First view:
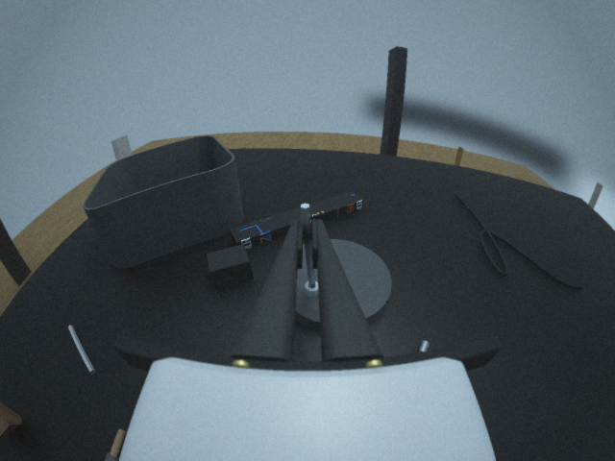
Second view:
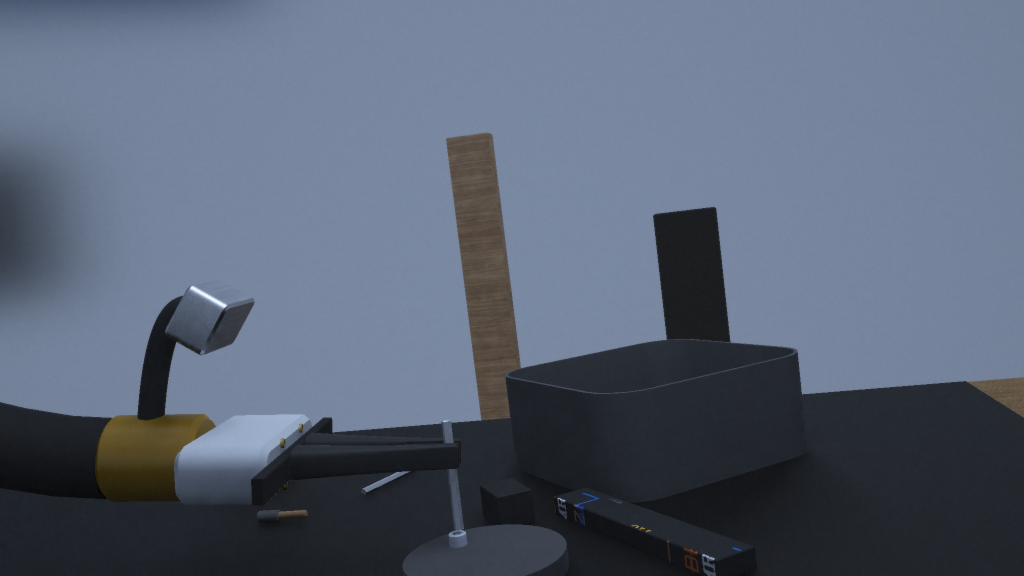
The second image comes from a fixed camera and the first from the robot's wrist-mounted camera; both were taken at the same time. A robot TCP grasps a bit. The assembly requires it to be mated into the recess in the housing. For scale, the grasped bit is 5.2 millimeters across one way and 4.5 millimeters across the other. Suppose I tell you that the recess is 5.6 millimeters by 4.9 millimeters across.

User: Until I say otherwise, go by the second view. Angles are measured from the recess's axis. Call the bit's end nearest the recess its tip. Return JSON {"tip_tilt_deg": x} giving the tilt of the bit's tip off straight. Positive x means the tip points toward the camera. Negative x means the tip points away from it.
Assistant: {"tip_tilt_deg": 4}

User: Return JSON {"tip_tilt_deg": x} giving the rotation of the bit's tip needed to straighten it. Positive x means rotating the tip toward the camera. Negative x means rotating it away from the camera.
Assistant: {"tip_tilt_deg": -4}

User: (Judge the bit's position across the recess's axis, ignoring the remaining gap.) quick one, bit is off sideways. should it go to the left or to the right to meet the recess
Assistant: to the left

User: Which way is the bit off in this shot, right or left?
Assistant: It's off to the right.

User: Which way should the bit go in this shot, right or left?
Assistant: It should go left.
